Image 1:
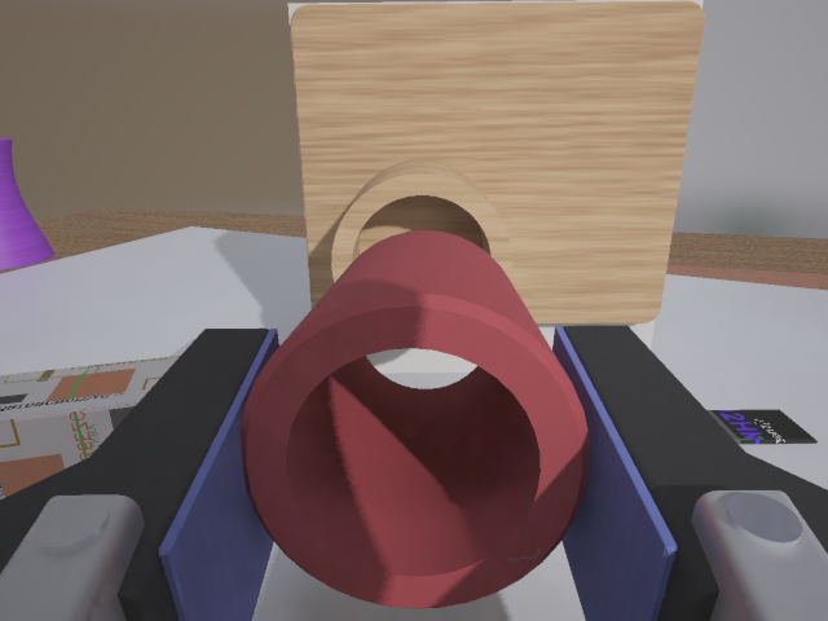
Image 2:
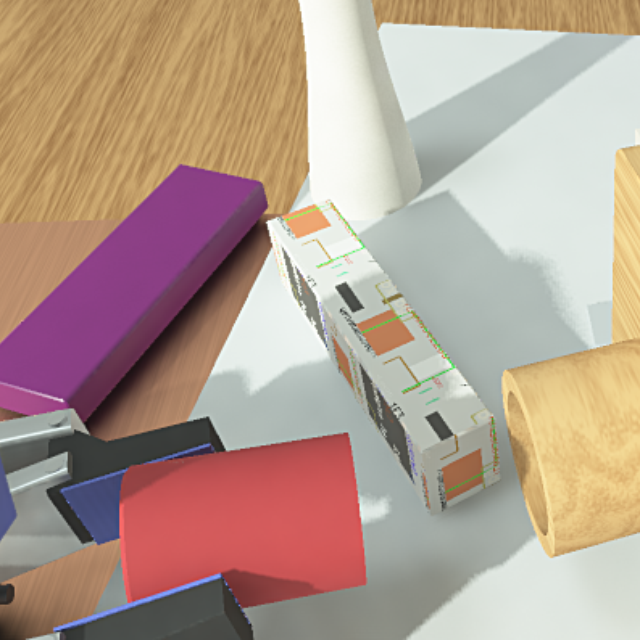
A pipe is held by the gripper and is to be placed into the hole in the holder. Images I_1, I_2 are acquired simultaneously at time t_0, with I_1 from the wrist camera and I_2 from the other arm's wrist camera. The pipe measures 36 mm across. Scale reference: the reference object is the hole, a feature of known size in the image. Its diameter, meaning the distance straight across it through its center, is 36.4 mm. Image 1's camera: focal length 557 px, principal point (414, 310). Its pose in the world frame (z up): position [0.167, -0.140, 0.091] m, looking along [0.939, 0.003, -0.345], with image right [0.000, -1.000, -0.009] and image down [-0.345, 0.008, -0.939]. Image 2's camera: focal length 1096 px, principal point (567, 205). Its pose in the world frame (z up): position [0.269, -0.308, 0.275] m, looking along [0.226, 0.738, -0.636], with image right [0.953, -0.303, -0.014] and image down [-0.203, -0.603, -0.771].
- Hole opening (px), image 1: (421, 265)
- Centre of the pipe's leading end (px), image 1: (424, 325)
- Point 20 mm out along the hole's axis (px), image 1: (422, 289)
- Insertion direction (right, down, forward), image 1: [0.00, -0.34, 0.94]
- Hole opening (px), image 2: (527, 462)
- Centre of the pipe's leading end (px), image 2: (356, 507)
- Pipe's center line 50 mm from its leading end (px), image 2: (136, 545)
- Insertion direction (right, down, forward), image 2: [0.95, -0.20, 0.23]
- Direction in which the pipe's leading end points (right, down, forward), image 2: [0.96, -0.11, 0.25]
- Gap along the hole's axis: 42.7 mm
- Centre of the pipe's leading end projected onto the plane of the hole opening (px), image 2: (526, 462)
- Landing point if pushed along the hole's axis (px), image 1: (421, 265)
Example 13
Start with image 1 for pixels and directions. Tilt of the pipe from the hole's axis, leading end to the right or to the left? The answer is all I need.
Right
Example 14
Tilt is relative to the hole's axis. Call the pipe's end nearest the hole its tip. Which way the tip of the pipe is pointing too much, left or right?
It points too much to the right.
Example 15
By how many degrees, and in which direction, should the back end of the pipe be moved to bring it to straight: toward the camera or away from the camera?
5.3°, away from the camera
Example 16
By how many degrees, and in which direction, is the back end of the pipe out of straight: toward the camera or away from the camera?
5.3°, toward the camera
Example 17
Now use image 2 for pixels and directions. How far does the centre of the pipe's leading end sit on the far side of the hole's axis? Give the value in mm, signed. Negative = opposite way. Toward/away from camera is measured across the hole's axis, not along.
0.0
